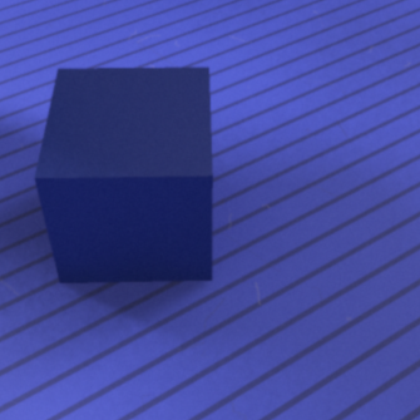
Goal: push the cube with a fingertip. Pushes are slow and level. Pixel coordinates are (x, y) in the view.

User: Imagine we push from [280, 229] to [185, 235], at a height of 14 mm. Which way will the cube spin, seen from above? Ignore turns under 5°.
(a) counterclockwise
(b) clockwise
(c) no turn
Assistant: b
